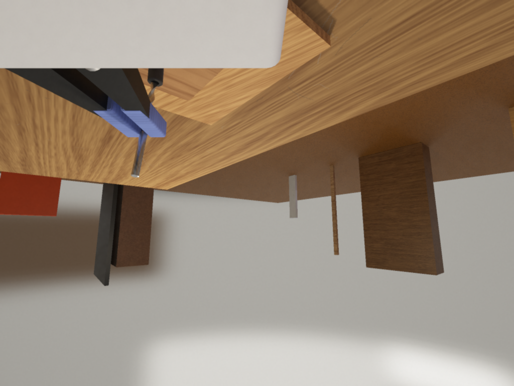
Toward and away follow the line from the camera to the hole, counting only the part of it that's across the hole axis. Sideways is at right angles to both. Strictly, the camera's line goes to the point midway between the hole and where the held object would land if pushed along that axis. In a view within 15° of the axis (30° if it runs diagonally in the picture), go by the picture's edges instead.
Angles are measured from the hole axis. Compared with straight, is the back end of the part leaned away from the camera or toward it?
Toward the camera
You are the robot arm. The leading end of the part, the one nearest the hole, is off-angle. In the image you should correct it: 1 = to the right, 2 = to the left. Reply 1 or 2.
2
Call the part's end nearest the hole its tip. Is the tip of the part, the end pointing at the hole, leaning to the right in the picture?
Yes
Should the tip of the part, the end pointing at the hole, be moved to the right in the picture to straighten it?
No
